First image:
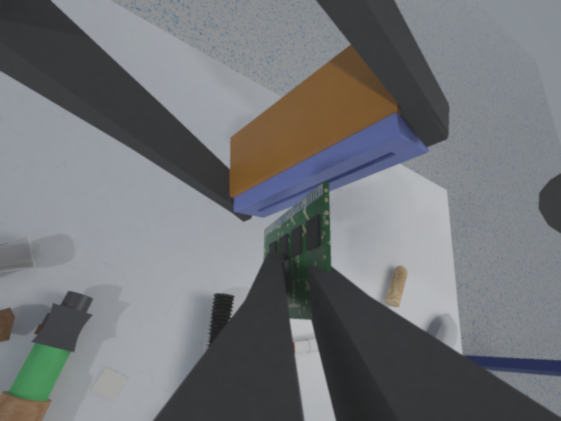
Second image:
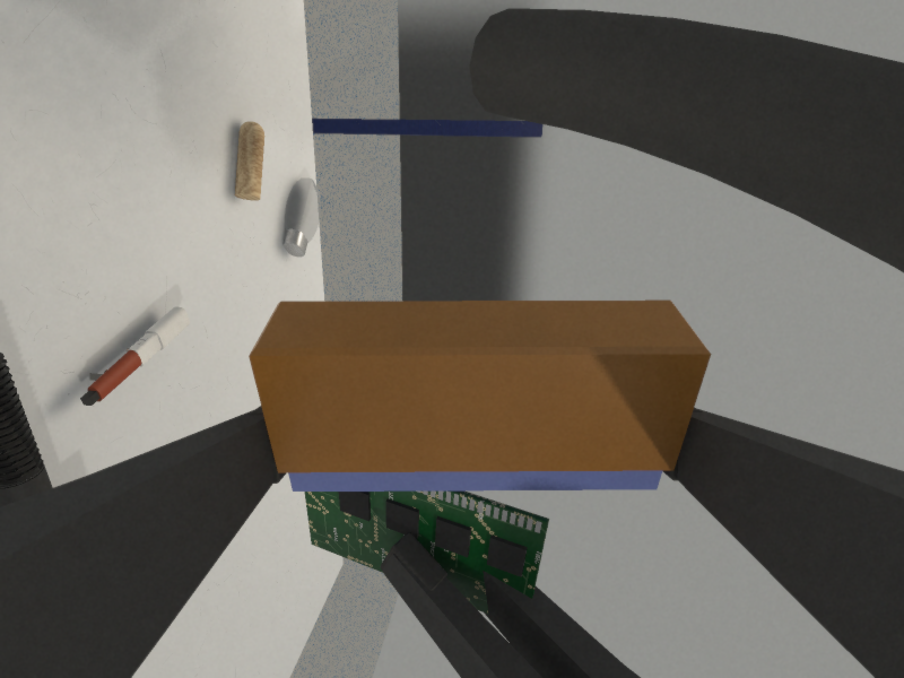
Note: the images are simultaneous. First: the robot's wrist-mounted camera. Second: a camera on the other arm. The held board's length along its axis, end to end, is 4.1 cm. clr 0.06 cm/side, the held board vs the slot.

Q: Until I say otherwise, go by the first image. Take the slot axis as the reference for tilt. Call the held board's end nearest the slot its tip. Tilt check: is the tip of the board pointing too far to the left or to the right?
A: right
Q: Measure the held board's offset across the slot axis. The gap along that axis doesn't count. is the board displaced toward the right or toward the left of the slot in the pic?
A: toward the left
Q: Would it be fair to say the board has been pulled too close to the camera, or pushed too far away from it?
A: pushed
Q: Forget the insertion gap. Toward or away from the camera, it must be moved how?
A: Toward the camera
